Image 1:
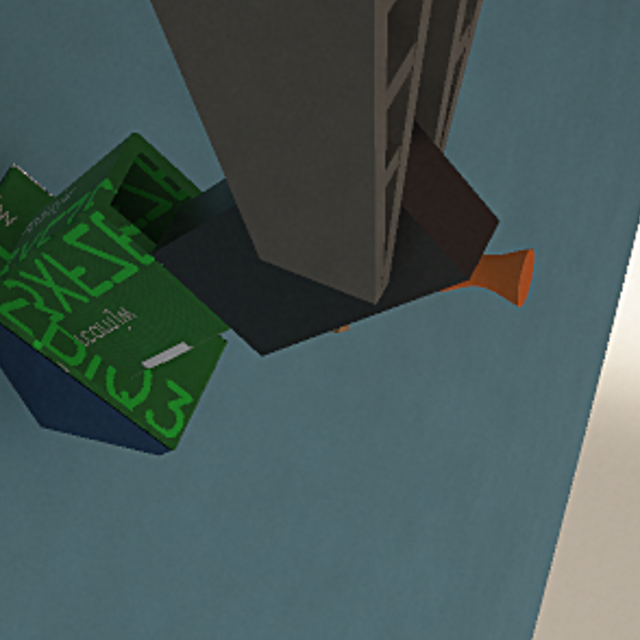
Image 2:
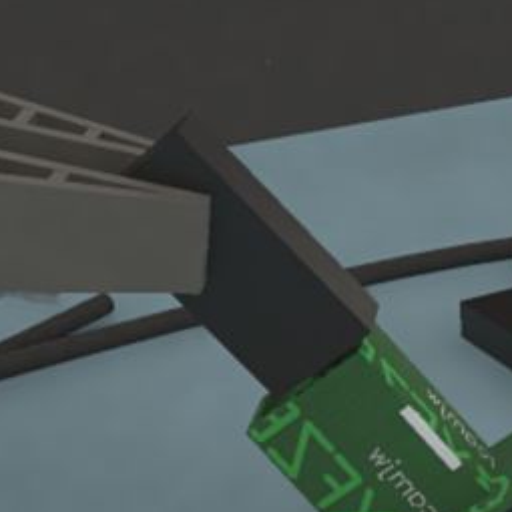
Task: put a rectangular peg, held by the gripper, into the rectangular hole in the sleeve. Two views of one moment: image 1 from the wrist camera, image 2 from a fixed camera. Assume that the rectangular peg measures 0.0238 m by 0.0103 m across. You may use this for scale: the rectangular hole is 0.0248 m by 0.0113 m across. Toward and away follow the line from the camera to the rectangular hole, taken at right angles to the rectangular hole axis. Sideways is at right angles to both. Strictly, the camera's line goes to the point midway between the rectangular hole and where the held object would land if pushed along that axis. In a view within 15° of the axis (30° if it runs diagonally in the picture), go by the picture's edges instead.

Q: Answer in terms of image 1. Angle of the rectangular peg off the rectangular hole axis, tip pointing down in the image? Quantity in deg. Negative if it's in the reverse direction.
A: -1
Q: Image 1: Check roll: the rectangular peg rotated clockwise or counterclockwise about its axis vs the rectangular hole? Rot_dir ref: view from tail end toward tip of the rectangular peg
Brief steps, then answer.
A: Across its tip, its midline runs from (166, 229) to (275, 332)
Matched to the rectangular hole, that would run from (164, 232) to (277, 329)
So it's rolled about 3° clockwise
Answer: clockwise
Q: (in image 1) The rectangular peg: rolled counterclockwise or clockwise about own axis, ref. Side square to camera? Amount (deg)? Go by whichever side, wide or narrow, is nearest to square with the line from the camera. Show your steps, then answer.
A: Across its tip, its midline runs from (166, 229) to (275, 332)
Square to the camera, that would run from (188, 210) to (255, 352)
So it's rolled about 27° counterclockwise
Answer: 27 deg counterclockwise
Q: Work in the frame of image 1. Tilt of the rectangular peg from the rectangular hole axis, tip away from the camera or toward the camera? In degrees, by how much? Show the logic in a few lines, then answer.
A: Tip at (222, 282)
30 mm back along its center line: (332, 229)
If it were straight, that would be at (339, 218)
The difference has a component of 10.5 px toward the camera
At about 5.21 px/mm, that's 10.5 / 5.21 = 2.0 mm
Its tail end leans asin(2.0 / 30) = 4° that way, so its tip points away from the camera
Answer: 4 deg away
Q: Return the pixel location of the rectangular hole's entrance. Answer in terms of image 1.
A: (186, 232)
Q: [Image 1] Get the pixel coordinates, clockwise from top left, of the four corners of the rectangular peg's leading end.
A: (182, 205), (289, 308), (261, 356), (150, 254)
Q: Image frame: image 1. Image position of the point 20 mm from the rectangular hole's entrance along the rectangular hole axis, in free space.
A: (258, 185)
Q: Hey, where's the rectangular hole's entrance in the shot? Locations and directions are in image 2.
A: (308, 375)
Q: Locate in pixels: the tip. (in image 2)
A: (328, 352)
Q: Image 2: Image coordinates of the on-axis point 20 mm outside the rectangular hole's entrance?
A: (238, 298)
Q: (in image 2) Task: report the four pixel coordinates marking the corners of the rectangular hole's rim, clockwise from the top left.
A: (267, 396), (361, 326), (352, 352), (255, 423)
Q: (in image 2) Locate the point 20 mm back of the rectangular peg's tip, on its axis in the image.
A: (254, 277)
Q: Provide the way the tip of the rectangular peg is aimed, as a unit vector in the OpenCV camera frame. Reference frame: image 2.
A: [0.69, 0.71, 0.14]
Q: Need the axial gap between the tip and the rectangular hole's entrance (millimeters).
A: 2.3
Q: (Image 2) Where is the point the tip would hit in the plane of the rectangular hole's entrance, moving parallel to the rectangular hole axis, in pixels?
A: (336, 361)
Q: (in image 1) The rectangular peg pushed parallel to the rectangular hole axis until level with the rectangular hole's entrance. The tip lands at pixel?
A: (215, 287)
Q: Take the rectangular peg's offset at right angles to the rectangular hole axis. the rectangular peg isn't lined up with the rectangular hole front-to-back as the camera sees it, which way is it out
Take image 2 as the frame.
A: forward, toward the camera
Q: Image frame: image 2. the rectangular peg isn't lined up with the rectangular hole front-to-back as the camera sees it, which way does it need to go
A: back, away from the camera
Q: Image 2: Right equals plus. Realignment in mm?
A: -5.6 mm
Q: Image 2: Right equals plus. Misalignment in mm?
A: 5.6 mm
